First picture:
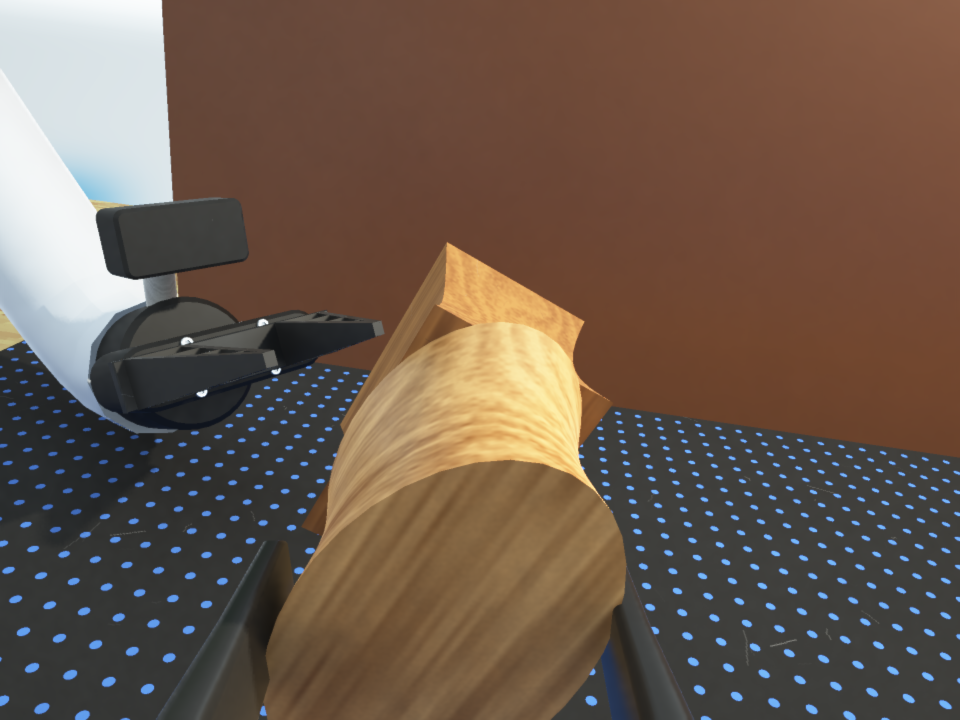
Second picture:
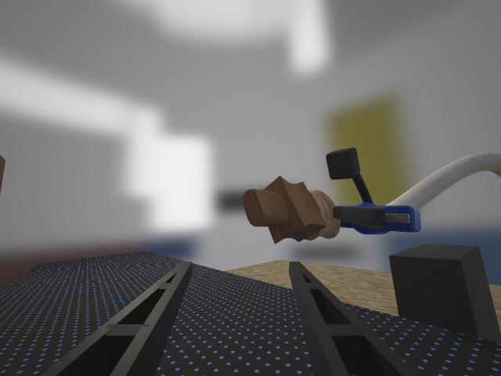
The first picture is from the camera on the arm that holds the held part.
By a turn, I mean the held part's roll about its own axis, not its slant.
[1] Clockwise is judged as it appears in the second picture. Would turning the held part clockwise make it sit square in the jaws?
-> Yes
